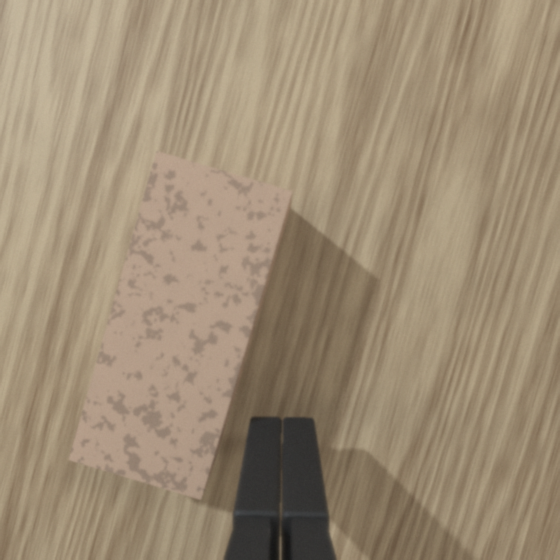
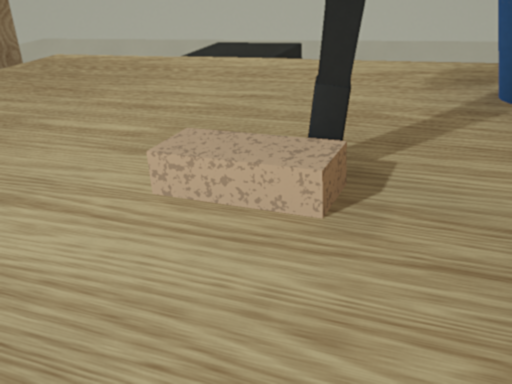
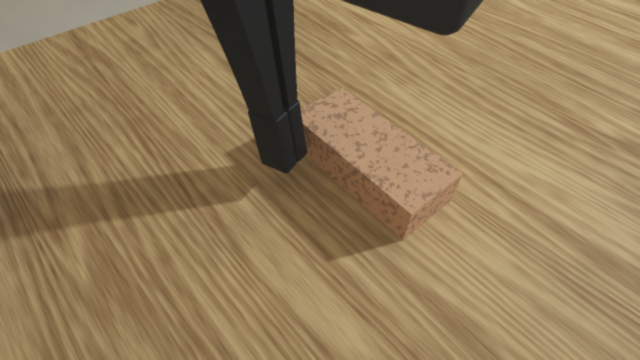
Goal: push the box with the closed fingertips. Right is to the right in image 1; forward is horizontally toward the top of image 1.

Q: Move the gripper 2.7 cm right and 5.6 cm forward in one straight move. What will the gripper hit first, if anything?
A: Nothing
